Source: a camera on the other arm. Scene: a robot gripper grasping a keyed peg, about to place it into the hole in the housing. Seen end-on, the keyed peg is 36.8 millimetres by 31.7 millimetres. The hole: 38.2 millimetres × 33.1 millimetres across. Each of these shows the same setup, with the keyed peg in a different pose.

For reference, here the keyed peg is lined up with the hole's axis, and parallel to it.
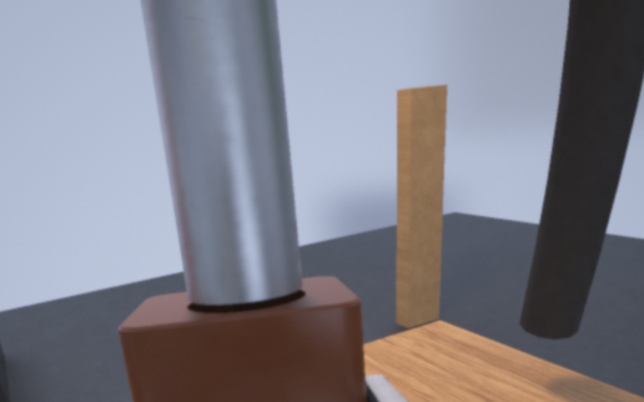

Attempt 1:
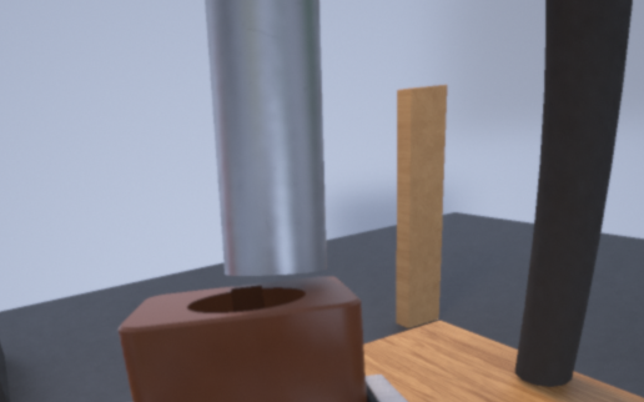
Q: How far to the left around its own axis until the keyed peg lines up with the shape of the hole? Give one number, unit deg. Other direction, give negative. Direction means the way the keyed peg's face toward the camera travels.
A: 2
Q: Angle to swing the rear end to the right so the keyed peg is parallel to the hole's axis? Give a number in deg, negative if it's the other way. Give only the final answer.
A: -3
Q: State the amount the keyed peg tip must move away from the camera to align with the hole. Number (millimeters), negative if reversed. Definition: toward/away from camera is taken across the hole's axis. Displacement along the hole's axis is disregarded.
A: -20.3

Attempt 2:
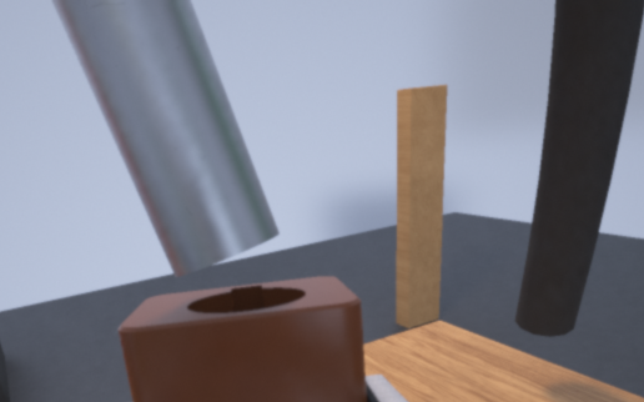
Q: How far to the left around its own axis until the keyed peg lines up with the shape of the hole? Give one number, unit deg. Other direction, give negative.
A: -3
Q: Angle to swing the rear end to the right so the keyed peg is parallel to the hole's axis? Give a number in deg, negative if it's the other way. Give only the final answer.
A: 15
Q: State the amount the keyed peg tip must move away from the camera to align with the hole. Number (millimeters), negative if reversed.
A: -6.6

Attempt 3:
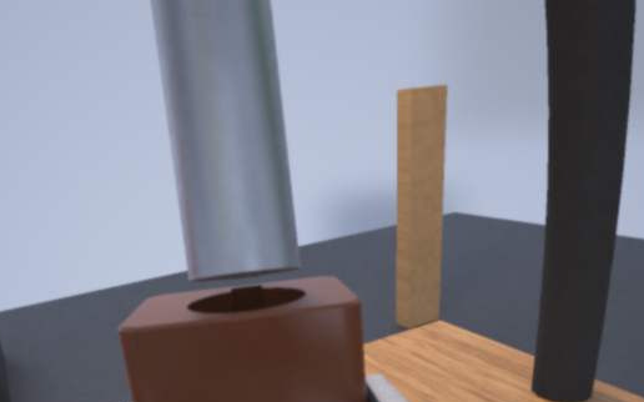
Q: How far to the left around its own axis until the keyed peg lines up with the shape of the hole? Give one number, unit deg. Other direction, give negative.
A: 1
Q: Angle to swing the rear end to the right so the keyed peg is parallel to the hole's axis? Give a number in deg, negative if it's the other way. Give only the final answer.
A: 0
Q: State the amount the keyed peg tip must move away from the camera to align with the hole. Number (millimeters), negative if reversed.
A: -5.3

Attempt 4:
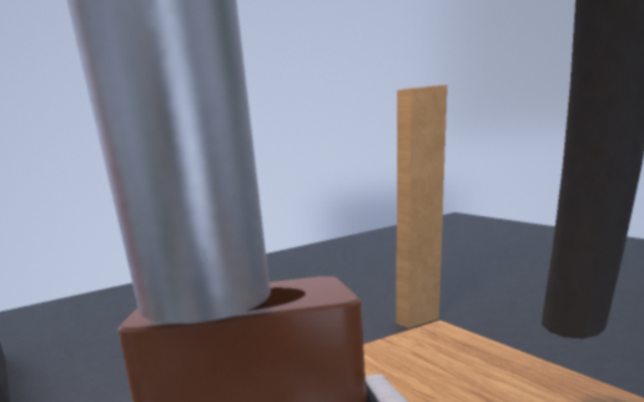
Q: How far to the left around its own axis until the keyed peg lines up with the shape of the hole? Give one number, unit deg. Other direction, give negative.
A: 22
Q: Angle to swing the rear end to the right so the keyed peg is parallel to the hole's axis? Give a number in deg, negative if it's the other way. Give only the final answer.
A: 1
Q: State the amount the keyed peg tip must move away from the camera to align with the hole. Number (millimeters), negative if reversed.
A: 17.9

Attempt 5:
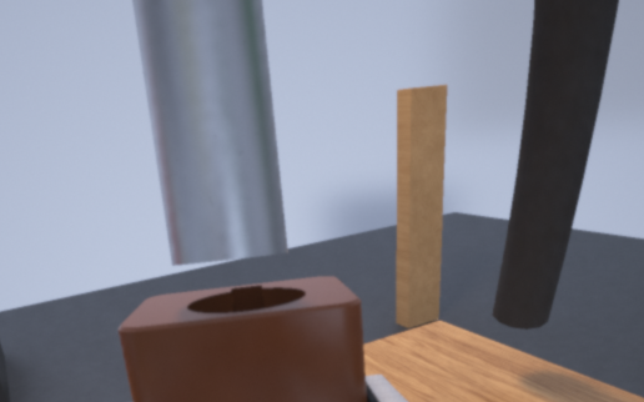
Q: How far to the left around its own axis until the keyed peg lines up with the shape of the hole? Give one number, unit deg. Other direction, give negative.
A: 2
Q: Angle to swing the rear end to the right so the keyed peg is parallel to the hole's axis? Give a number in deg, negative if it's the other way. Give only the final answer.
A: 0
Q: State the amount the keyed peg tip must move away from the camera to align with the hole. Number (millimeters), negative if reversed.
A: -1.5

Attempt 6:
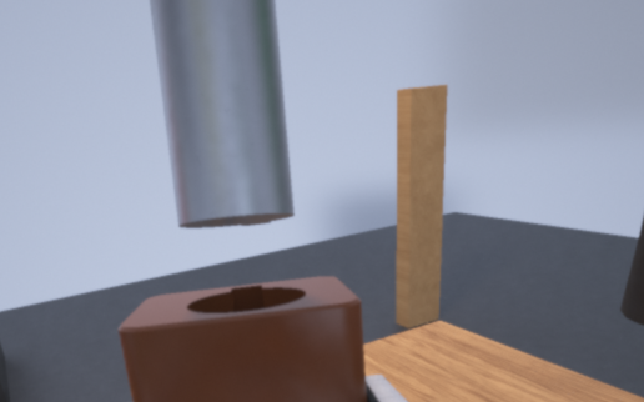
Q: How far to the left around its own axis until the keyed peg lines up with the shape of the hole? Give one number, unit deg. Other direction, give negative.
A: -16
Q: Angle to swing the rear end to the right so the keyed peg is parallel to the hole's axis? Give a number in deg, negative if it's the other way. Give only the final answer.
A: -1
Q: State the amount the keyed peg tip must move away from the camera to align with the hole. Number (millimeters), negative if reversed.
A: -5.3
